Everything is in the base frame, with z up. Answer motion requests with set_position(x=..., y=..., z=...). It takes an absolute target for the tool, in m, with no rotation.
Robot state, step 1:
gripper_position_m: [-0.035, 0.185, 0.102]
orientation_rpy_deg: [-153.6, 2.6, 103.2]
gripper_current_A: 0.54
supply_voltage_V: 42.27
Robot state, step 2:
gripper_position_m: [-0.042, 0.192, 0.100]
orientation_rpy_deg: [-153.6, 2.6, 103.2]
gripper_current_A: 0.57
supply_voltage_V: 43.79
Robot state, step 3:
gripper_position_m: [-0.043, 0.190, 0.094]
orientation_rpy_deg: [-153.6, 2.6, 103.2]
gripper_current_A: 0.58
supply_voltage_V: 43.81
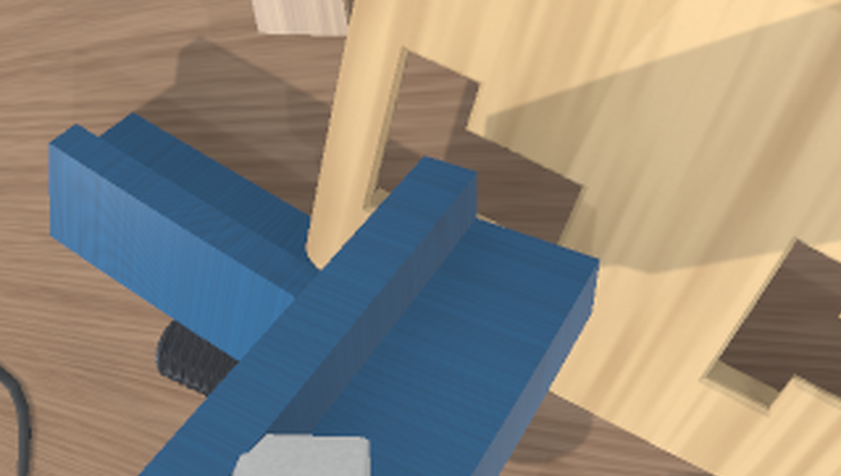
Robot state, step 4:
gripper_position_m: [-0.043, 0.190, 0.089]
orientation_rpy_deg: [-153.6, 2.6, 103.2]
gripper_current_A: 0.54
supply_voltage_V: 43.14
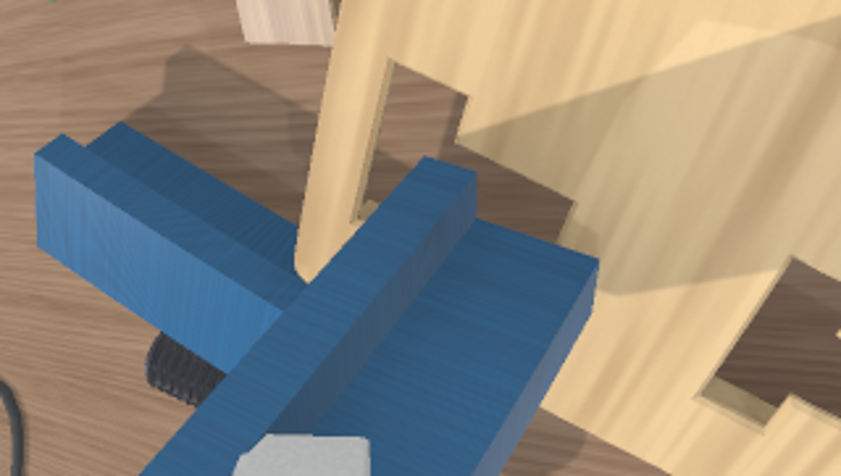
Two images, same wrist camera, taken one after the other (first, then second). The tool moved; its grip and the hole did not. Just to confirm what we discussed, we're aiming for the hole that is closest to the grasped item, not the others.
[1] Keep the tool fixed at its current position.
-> set_position(x=-0.043, y=0.190, z=0.089)
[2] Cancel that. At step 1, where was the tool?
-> [-0.035, 0.185, 0.102]
